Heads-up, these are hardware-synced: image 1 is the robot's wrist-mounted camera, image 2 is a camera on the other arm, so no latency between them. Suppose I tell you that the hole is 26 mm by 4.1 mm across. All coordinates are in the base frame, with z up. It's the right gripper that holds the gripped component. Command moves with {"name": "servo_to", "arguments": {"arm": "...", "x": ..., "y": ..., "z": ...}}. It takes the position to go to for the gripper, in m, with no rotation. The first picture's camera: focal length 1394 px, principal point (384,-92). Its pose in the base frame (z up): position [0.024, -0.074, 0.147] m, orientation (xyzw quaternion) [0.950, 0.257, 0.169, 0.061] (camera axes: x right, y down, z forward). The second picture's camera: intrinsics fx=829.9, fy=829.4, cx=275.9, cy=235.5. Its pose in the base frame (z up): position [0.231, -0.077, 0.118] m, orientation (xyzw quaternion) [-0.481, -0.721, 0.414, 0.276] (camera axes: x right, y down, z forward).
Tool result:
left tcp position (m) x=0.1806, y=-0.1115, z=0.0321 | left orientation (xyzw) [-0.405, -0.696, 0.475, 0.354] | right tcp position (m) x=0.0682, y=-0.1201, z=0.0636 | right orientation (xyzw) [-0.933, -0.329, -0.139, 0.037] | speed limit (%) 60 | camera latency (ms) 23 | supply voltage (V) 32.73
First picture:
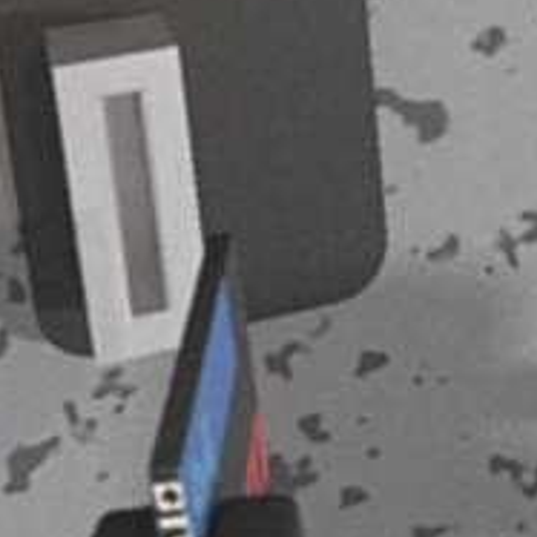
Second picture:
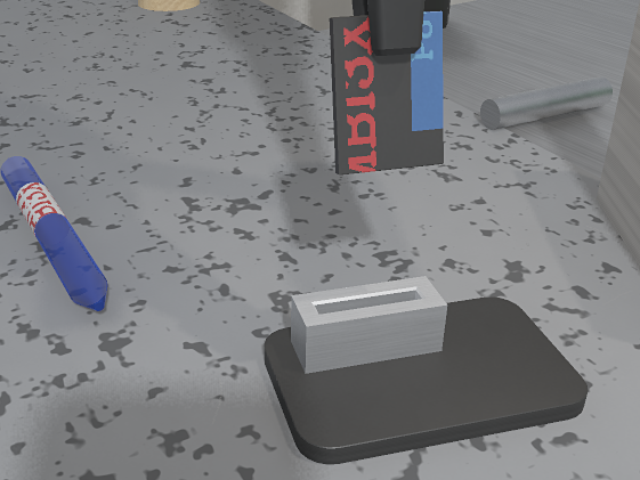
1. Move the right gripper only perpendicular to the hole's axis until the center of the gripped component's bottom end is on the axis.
{"name": "servo_to", "arguments": {"arm": "right", "x": 0.0653, "y": -0.1236, "z": 0.0636}}
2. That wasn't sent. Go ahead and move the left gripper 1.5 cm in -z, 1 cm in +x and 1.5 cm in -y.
{"name": "servo_to", "arguments": {"arm": "left", "x": 0.1906, "y": -0.1265, "z": 0.0171}}
